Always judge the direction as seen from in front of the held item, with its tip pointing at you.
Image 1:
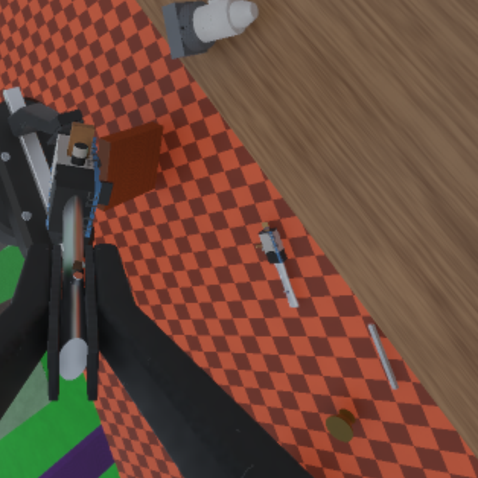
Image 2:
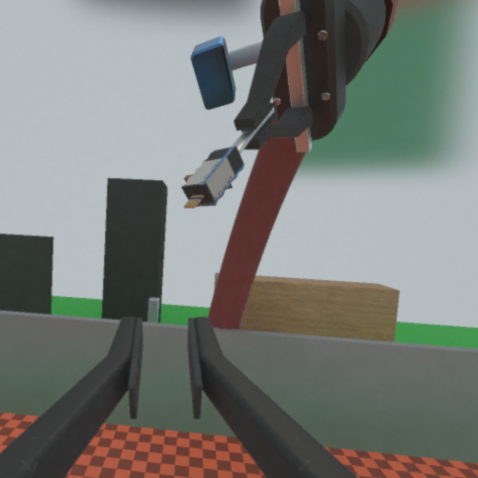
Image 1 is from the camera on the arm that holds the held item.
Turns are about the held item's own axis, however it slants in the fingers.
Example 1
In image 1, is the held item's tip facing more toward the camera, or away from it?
Away
